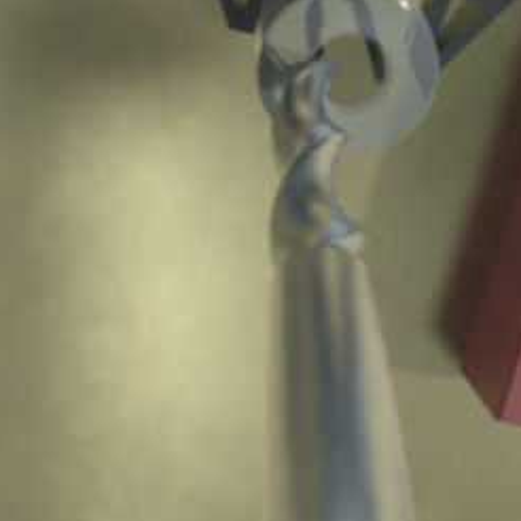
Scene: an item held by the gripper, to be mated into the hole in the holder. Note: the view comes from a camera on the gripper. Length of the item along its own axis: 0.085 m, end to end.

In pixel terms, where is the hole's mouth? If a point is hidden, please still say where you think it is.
[348, 73]
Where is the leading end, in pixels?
[306, 75]
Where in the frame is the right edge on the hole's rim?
[386, 68]
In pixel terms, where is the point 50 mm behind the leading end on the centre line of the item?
[323, 314]
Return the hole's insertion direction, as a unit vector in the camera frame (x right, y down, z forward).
[-0.04, -0.28, 0.96]
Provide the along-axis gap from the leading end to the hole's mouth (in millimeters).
0.4 mm
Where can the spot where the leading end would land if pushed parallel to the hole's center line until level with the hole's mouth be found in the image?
[306, 74]
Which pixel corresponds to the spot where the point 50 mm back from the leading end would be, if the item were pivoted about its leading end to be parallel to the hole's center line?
[323, 314]
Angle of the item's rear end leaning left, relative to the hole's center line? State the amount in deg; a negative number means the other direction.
0
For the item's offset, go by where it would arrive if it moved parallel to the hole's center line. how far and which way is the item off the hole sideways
4.7 mm left
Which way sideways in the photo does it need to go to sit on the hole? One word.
right
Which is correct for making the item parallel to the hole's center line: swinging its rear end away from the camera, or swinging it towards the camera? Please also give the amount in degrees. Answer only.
0°
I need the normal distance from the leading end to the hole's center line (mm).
4.7 mm
